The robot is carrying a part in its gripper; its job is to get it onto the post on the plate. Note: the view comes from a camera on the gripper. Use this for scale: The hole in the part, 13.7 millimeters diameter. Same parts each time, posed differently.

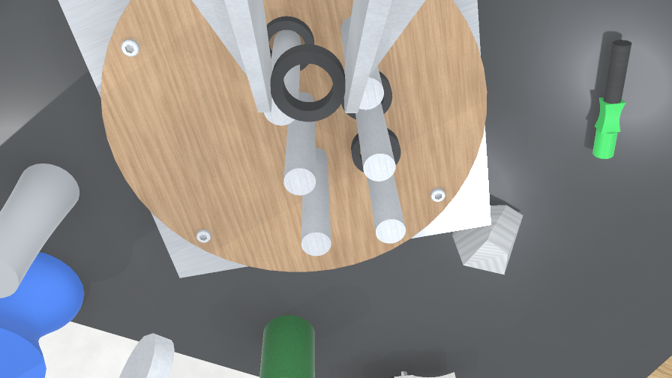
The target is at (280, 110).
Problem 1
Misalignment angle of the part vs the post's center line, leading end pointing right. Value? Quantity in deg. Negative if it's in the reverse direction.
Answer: 2
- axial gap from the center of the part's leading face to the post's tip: 6 mm

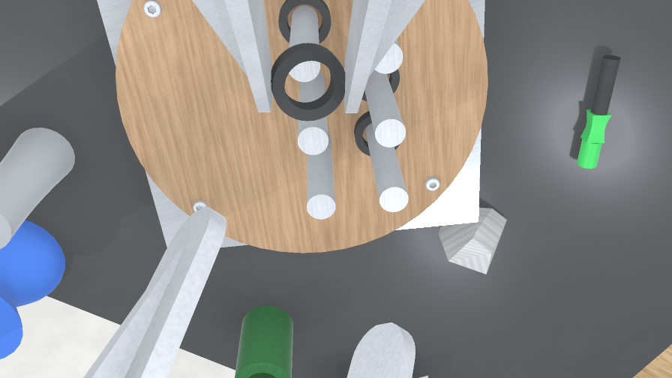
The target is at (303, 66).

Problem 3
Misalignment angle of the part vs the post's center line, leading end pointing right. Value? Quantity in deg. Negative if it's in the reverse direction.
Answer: -10
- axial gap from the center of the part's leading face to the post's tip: 20 mm

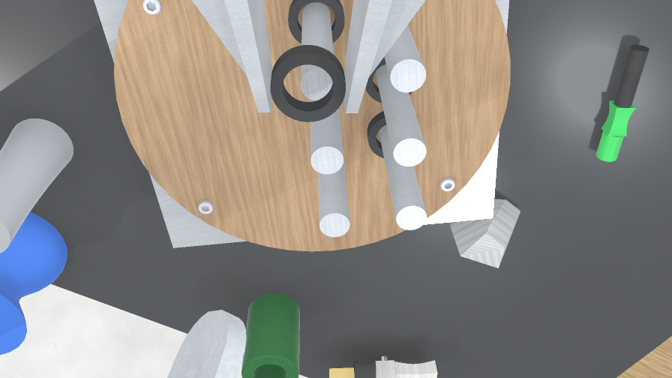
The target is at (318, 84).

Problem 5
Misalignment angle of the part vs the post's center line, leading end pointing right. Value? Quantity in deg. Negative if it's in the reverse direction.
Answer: 0
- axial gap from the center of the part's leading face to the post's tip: 4 mm

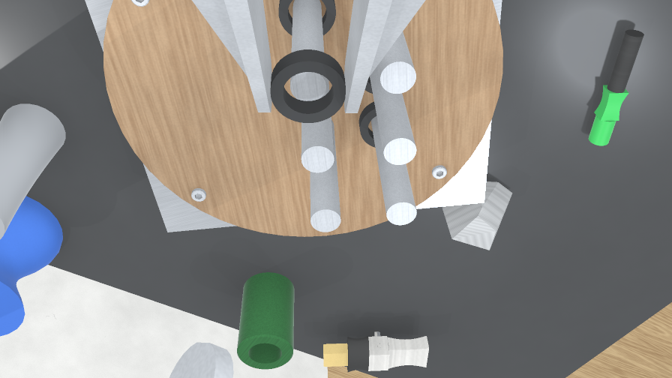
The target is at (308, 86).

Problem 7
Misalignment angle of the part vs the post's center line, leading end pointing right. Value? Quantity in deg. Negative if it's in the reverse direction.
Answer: -1
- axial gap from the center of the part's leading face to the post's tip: 4 mm

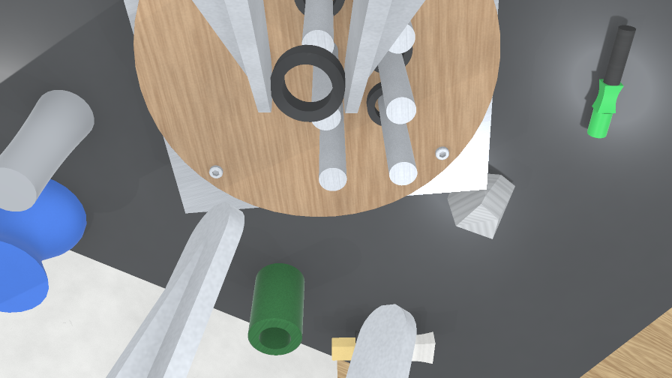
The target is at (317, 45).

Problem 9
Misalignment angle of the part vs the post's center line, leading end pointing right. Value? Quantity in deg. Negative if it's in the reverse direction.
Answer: 5
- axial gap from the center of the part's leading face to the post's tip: 28 mm

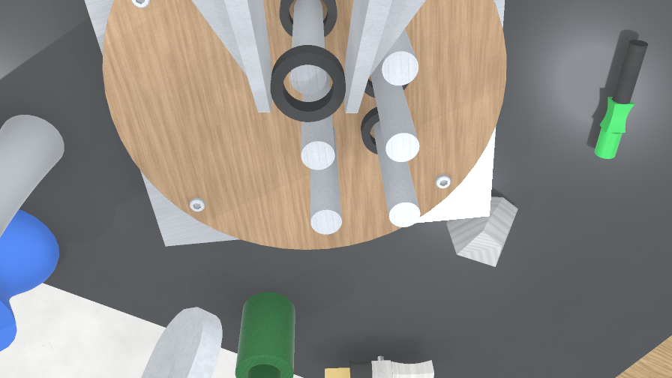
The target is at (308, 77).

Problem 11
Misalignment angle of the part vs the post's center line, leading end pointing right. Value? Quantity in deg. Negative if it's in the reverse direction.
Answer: 0
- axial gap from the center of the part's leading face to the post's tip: 1 mm

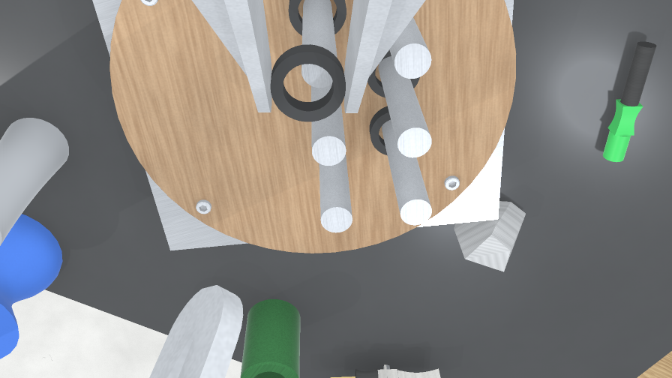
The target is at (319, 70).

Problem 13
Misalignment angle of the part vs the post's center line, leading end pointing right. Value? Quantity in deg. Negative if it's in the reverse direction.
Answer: -1
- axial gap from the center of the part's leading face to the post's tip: 0 mm

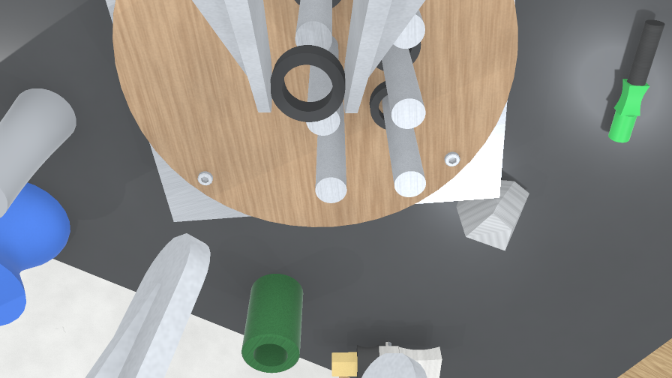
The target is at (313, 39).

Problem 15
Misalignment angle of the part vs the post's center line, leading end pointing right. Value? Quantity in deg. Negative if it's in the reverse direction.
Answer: 3
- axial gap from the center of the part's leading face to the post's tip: 6 mm
